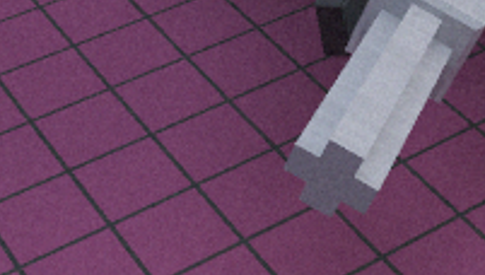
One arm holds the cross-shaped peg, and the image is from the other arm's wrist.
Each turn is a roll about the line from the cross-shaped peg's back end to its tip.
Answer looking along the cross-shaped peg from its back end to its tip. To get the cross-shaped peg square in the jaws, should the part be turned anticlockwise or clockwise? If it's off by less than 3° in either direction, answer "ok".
Clockwise
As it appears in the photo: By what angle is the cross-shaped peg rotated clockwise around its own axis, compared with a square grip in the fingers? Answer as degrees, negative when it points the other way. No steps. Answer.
31
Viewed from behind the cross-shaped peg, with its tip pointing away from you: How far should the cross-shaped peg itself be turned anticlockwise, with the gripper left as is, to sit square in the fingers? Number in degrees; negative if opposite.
-31
